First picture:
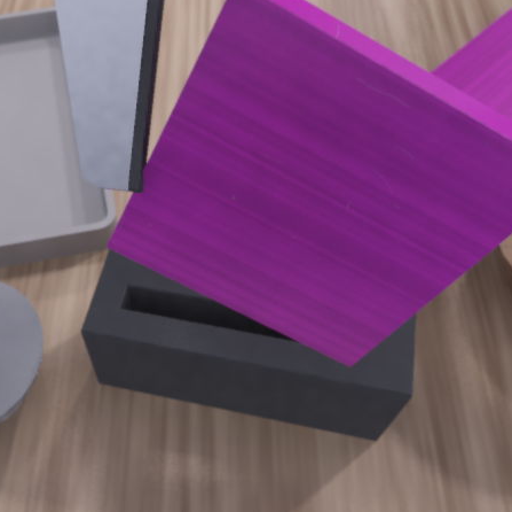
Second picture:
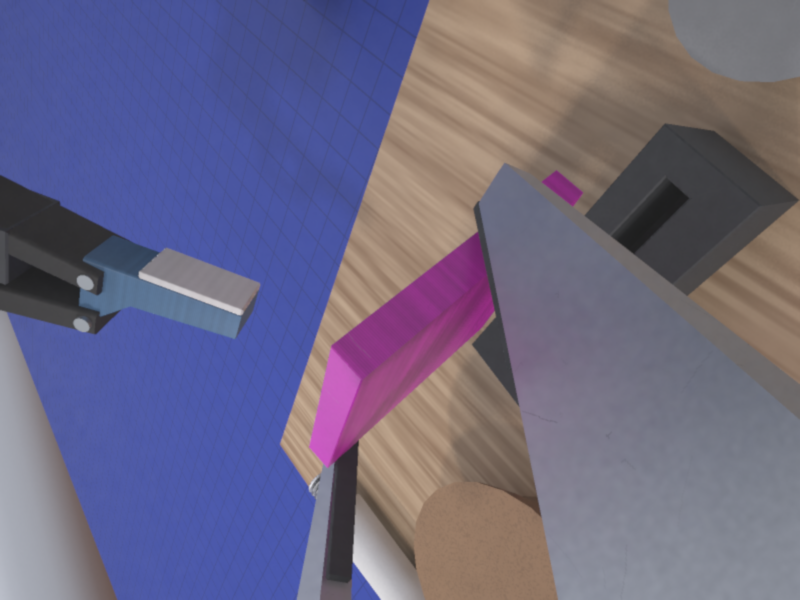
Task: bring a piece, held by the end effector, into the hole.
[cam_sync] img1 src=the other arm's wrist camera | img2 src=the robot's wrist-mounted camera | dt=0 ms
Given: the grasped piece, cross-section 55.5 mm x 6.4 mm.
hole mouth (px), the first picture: (234, 316)
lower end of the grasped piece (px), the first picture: (234, 298)
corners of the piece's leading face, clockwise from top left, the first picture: (115, 227), (351, 344), (349, 367), (106, 247)
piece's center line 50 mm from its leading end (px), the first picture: (395, 97)
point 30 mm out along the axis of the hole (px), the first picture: (241, 243)
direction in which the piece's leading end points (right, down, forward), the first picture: [-0.39, 0.56, 0.73]
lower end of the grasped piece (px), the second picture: (513, 263)
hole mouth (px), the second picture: (590, 276)
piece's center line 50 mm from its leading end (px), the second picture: (345, 407)
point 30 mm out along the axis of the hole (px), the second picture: (520, 295)
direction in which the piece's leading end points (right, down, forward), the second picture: [0.70, -0.55, 0.46]
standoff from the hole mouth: 23 mm
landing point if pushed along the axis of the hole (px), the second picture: (565, 252)
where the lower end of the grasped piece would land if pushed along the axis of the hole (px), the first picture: (229, 348)
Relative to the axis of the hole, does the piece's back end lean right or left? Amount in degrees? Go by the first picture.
right, 24°
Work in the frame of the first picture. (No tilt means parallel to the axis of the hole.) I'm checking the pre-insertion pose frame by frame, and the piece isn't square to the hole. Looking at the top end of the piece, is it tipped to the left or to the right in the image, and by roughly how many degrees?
To the right, about 24°
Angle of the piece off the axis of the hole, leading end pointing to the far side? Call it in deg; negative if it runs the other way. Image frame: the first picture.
-11
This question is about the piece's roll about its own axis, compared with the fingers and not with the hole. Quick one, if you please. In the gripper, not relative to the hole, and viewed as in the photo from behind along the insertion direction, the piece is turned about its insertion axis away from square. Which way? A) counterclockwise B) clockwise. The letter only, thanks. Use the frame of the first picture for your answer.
B
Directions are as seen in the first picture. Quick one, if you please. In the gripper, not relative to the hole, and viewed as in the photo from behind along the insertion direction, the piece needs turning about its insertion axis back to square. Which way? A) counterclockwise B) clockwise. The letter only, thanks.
A
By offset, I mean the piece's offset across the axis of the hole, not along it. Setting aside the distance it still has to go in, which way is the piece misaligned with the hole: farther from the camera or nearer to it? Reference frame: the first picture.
Nearer
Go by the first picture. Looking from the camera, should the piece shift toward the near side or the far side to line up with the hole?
Far side
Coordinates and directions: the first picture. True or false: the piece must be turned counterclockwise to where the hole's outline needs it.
True
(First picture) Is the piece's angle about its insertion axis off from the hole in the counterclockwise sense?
No.
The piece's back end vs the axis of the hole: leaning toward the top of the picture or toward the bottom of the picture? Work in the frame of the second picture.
down
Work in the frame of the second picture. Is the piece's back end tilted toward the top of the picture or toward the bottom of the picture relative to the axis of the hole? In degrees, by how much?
down, 23°
